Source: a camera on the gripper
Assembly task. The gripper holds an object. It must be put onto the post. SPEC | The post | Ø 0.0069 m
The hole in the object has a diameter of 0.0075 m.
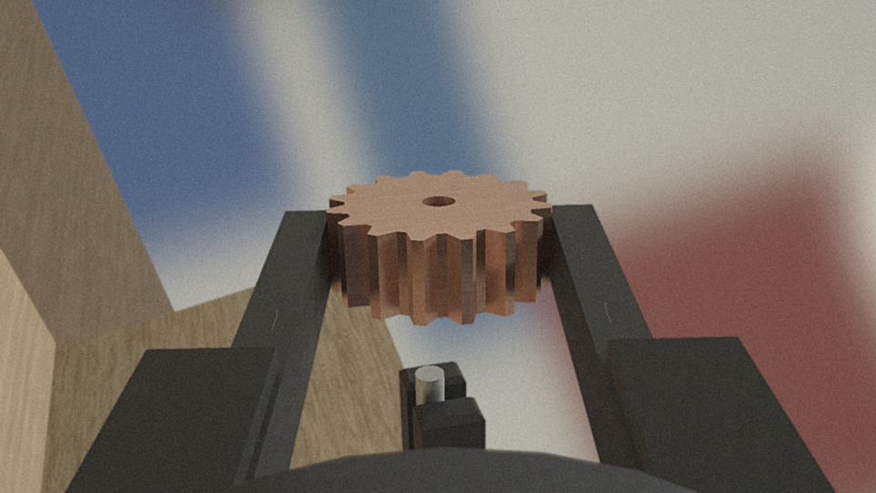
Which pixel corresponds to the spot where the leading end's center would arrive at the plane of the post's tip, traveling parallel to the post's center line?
(442, 376)
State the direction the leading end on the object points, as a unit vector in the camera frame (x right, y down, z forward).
[0.02, 0.93, 0.36]
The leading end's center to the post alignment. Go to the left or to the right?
left
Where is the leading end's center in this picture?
(440, 278)
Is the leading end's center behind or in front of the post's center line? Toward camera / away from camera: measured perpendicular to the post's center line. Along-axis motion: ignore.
in front
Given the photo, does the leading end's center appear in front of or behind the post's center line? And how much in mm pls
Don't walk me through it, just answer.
1.7 mm in front
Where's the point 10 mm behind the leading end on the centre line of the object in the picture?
(439, 236)
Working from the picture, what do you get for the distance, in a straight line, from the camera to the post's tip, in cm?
21.2 cm
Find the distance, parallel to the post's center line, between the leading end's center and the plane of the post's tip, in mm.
26.2 mm
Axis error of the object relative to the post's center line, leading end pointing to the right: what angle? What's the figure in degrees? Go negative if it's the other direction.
-0.3
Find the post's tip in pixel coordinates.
(429, 373)
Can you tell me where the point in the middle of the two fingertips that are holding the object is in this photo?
(439, 236)
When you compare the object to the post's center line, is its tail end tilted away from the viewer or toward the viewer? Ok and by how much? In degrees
3.5° away
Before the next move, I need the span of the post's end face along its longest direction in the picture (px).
29
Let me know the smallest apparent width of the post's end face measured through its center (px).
16
